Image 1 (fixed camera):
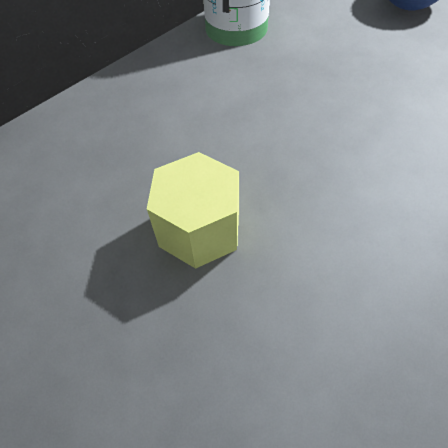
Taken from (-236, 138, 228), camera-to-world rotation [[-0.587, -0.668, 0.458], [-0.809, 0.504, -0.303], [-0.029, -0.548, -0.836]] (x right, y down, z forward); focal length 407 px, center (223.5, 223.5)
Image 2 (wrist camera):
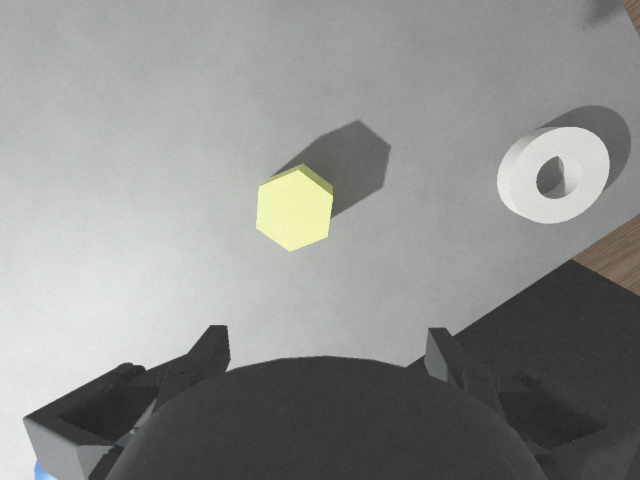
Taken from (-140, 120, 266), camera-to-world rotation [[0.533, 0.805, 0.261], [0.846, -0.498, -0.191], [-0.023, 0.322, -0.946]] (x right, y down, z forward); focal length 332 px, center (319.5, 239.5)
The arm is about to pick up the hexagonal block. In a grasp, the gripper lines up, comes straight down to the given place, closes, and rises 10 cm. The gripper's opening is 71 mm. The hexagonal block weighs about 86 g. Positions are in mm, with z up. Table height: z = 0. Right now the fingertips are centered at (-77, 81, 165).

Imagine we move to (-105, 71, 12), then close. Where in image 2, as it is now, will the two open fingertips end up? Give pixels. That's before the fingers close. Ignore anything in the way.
(252, 202) and (343, 202)

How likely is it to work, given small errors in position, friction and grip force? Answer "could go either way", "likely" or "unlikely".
likely

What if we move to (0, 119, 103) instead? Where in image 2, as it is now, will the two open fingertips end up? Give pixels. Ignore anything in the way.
(391, 343) and (515, 345)

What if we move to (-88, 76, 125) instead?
(231, 277) and (383, 278)

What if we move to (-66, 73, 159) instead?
(233, 362) and (414, 364)
